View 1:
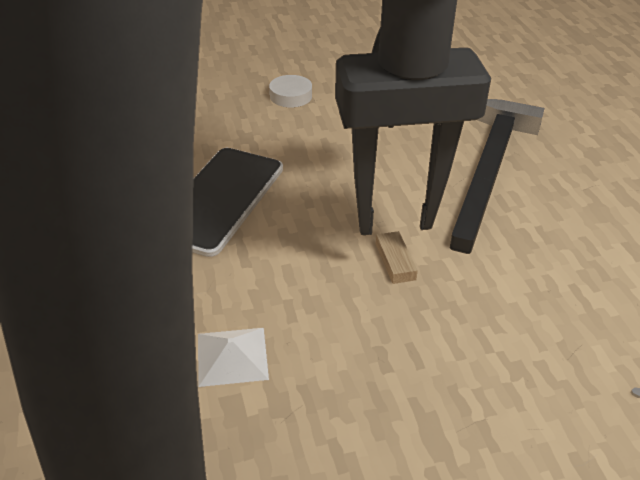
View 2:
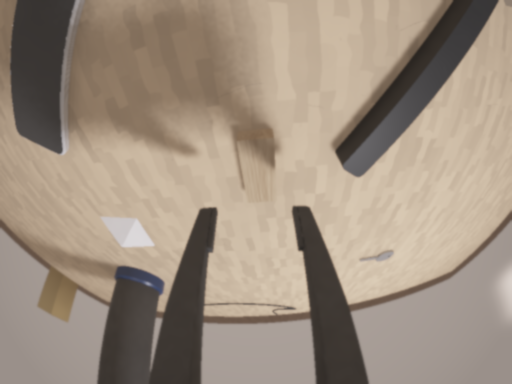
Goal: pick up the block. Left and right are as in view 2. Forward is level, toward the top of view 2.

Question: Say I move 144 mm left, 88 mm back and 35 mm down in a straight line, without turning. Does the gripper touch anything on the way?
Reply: Yes
